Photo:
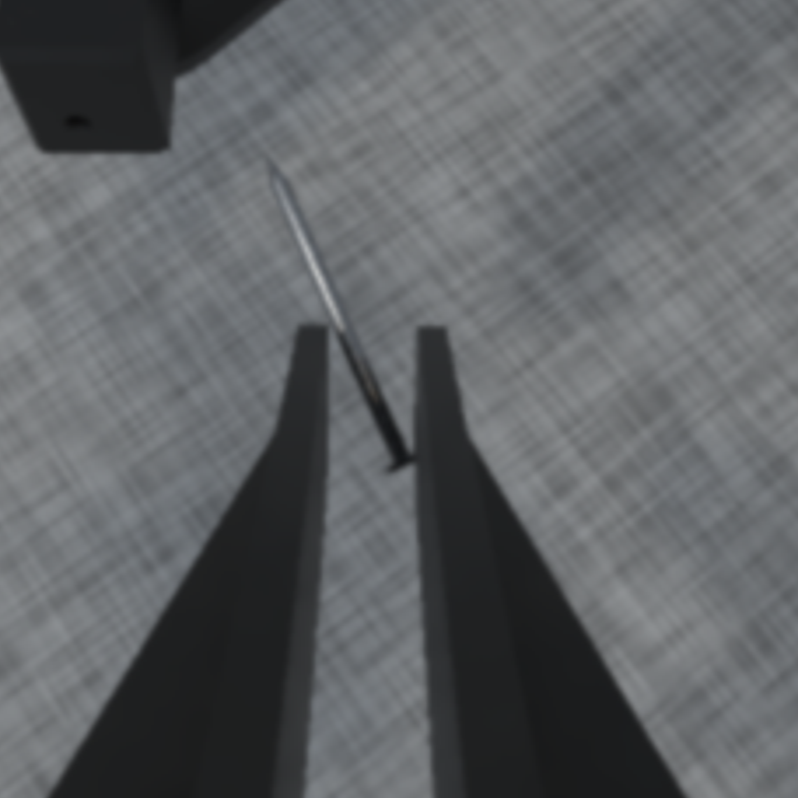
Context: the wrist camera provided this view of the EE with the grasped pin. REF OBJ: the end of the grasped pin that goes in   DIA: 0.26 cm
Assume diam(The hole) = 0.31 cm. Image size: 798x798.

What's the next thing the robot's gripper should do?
Swing the grasped pin's rear end 27 deg left and 13 deg to the near side, pivoting on its leading end. Move the grasped pin 25 mm left and 5 mm to the near side. Then push it straight in.
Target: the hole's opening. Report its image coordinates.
[77, 123]
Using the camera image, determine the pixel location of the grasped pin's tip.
[267, 157]
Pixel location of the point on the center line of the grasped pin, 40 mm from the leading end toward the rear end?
[392, 439]
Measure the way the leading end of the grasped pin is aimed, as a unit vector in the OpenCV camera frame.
[-0.41, -0.90, 0.15]
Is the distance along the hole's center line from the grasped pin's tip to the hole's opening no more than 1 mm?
Yes
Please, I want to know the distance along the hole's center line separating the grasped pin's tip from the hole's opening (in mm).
0 mm
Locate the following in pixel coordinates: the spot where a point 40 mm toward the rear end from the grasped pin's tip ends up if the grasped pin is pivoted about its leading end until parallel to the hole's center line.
[254, 457]
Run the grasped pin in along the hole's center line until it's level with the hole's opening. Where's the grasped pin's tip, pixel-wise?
[267, 155]
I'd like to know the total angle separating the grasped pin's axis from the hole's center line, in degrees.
30 deg
